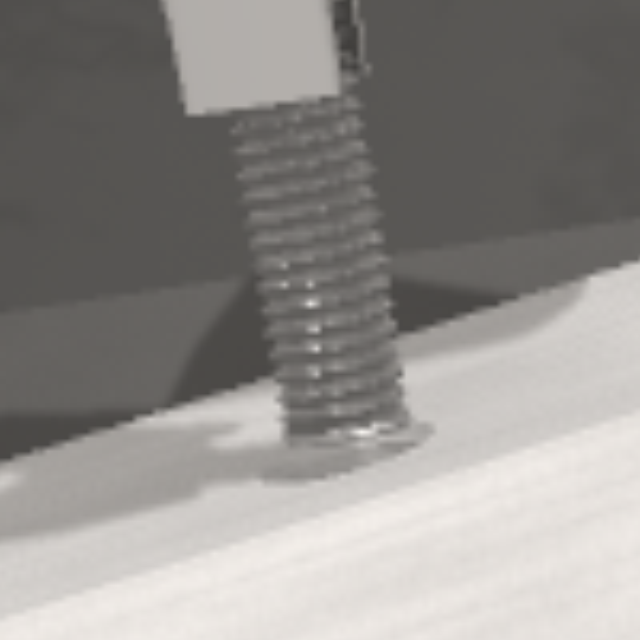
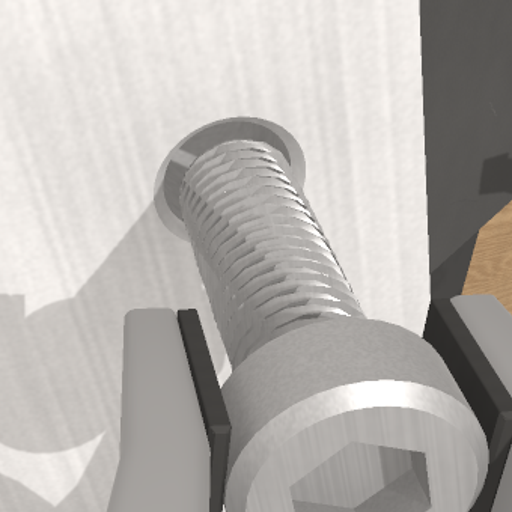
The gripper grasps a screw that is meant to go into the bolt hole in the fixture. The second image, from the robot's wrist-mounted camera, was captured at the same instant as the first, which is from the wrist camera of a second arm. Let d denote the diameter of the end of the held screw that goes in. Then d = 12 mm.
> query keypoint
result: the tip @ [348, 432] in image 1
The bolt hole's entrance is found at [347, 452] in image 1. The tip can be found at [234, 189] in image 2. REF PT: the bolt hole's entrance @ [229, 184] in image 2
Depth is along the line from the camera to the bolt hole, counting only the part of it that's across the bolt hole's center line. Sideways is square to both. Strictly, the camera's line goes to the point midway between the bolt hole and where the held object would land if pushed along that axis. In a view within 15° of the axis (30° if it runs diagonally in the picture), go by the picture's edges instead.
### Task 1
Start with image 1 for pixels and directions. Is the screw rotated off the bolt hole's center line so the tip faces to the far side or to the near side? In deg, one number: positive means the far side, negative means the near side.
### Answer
-2
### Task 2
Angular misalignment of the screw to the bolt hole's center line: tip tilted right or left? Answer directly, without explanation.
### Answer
left
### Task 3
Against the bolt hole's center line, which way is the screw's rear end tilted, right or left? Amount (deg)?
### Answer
right, 7°
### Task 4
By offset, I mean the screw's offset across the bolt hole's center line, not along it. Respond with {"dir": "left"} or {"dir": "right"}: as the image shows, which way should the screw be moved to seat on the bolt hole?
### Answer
{"dir": "left"}
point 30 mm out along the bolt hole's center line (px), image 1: [244, 118]
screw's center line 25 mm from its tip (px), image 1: [299, 145]
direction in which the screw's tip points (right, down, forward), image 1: [0.13, 0.94, 0.31]
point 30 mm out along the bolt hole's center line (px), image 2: [311, 386]
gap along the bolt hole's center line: 1.8 mm
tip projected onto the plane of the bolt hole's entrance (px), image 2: [230, 179]
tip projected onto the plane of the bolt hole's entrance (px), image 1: [353, 451]
